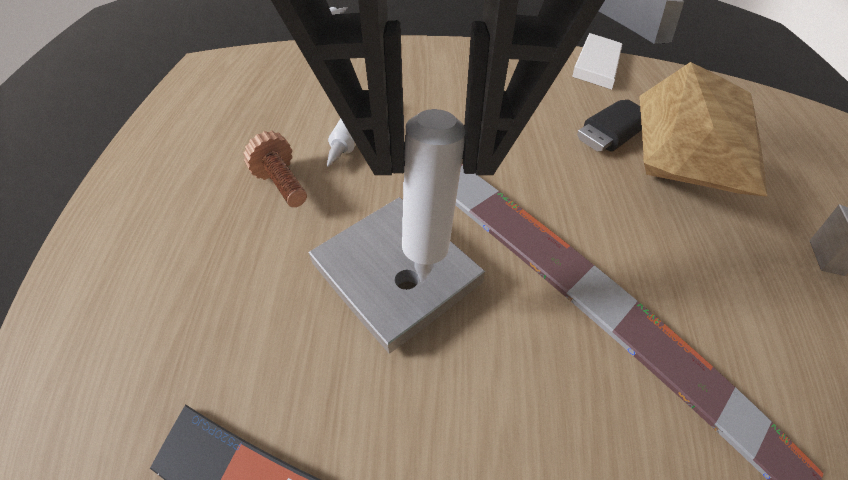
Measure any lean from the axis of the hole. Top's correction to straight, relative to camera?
3° toward the camera.
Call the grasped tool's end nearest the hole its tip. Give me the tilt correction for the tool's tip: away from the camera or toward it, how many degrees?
Away from the camera, 3°
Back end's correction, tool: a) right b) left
b
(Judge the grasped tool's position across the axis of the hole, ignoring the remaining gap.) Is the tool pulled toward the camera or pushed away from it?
pulled
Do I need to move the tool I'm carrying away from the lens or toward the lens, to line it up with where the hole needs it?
I need to move it away from the lens.
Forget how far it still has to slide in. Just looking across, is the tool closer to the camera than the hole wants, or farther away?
closer
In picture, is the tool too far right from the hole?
Yes
